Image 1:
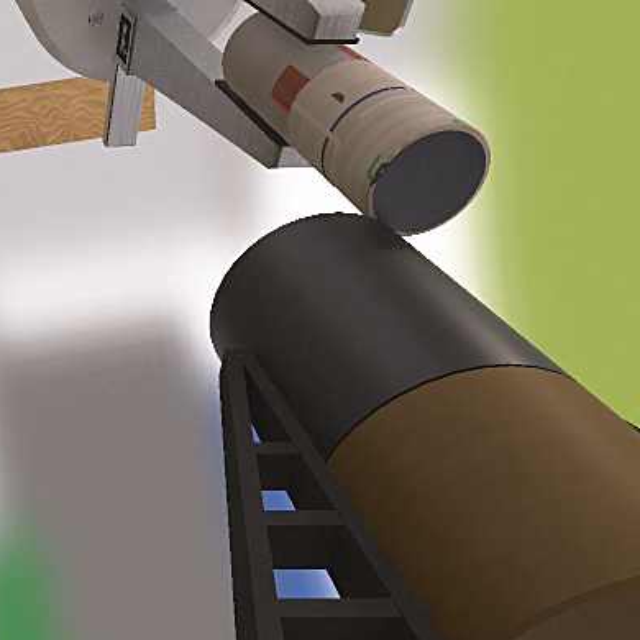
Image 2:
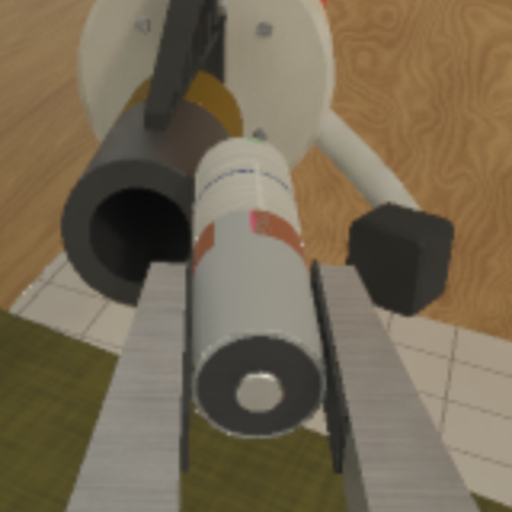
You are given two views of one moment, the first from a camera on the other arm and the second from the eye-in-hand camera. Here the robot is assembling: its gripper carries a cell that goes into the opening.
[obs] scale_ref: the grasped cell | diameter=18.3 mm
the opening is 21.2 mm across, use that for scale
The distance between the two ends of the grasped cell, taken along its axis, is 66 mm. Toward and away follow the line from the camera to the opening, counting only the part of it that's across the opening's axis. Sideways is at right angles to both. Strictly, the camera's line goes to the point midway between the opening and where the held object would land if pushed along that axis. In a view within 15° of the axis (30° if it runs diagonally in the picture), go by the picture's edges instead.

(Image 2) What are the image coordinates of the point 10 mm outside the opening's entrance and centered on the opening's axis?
(132,257)

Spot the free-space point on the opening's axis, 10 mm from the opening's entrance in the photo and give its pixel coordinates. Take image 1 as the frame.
(288,279)

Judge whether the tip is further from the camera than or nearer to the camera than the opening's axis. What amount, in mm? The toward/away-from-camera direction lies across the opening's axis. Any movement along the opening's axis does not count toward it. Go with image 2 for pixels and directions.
Nearer, 18 mm

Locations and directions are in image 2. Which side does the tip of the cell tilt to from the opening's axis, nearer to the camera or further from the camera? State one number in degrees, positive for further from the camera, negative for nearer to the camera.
-3

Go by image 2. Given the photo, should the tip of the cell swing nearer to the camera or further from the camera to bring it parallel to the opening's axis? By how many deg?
Further, 3°

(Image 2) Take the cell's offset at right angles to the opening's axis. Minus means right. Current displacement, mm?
-16 mm

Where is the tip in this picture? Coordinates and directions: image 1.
(429,183)

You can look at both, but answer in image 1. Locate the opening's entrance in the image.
(310,306)

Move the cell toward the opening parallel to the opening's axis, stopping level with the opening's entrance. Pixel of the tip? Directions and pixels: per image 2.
(243,179)

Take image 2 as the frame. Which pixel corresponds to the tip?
(242,181)

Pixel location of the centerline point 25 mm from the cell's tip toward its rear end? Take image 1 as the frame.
(351,122)

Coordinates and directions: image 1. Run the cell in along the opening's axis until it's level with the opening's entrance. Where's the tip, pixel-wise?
(432,186)

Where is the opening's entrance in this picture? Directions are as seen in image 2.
(140,236)

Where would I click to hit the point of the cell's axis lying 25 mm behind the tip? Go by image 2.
(247,243)
